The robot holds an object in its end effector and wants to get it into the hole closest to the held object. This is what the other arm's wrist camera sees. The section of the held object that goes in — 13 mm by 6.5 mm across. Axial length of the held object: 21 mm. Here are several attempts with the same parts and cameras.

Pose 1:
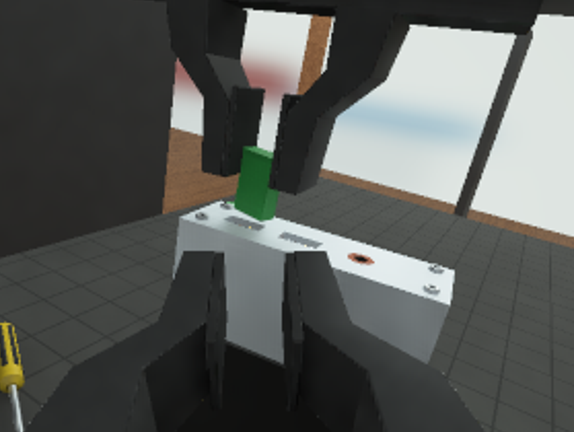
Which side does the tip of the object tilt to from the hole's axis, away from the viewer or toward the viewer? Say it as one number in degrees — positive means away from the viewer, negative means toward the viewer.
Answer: +2
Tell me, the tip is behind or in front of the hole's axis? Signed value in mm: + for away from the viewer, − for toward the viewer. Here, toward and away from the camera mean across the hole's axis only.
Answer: +1.0
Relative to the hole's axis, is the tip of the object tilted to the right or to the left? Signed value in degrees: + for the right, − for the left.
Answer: -1
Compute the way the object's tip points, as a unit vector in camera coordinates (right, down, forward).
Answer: [-0.17, 0.89, 0.42]

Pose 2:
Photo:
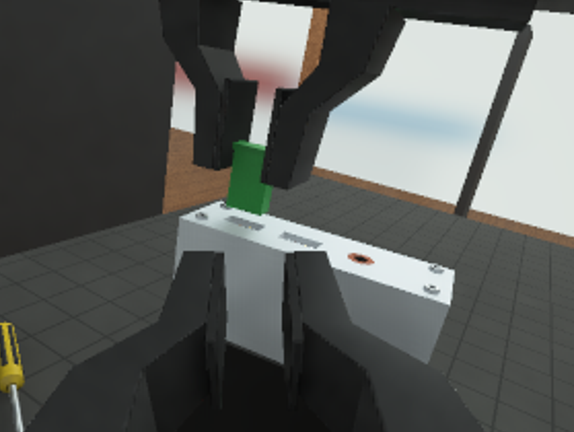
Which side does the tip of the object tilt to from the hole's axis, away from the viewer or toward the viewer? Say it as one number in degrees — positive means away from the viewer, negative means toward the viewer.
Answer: 0
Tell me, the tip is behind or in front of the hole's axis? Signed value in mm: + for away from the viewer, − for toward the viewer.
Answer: 0.0
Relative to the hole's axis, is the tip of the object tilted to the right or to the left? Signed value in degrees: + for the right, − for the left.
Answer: 0
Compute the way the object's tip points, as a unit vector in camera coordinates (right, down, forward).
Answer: [-0.15, 0.91, 0.39]
